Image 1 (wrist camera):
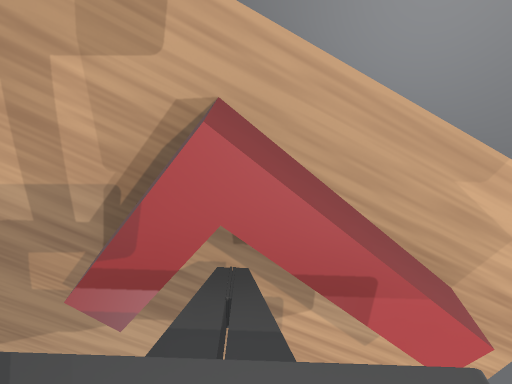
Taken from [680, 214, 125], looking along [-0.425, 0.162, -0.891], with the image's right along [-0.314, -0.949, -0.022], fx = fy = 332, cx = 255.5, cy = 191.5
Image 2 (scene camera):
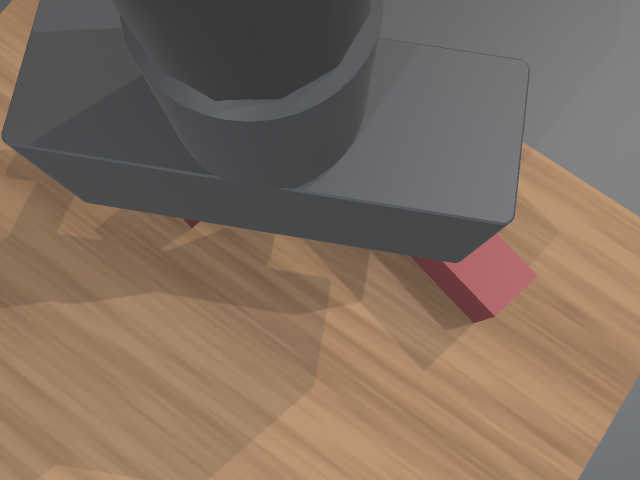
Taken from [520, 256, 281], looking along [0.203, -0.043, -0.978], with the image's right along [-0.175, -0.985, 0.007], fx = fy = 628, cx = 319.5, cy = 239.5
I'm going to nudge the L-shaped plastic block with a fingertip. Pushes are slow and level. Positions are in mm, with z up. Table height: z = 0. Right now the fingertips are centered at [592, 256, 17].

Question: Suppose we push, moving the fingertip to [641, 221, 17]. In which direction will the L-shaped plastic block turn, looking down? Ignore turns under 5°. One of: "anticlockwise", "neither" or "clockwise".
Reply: clockwise

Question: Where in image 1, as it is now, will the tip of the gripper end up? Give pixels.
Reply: [280, 153]

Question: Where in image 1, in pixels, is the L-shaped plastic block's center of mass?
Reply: [278, 244]

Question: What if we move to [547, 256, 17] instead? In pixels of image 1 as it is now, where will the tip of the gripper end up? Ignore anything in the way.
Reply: [265, 350]

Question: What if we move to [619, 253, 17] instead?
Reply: [217, 227]
